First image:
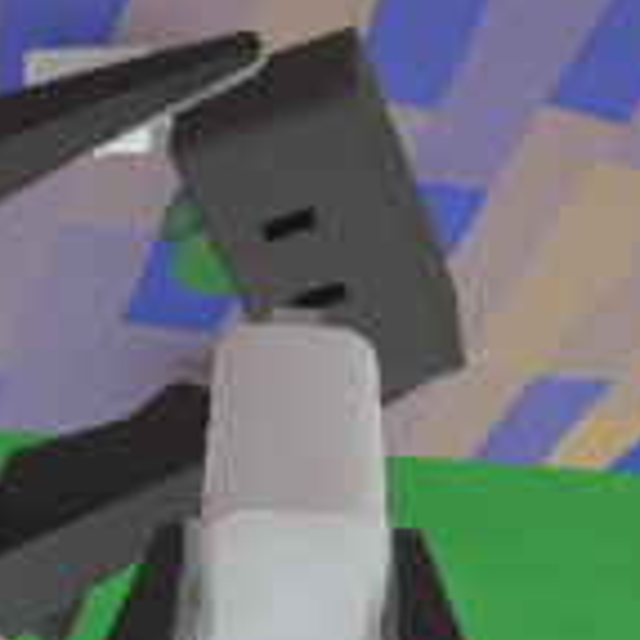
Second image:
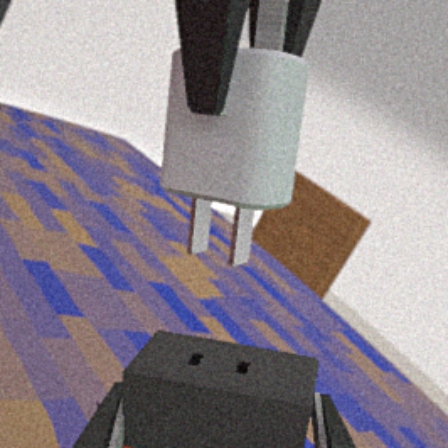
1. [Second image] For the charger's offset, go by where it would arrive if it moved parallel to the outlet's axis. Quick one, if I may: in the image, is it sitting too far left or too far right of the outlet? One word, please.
left
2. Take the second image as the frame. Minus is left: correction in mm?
3 mm
